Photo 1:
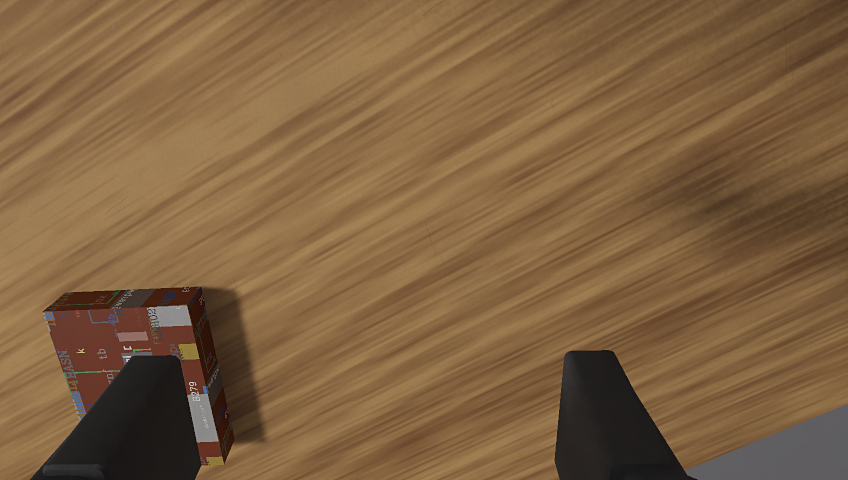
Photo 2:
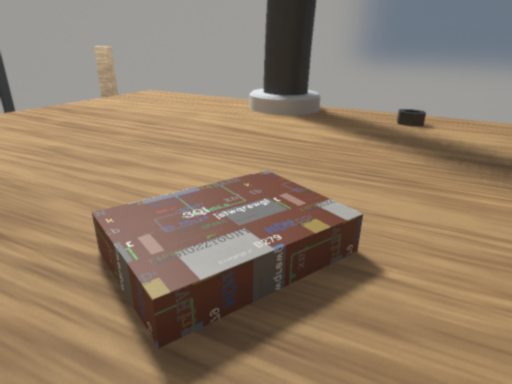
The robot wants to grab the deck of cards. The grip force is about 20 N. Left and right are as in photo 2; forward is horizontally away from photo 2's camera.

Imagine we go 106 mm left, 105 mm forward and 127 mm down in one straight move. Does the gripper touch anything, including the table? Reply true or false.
false
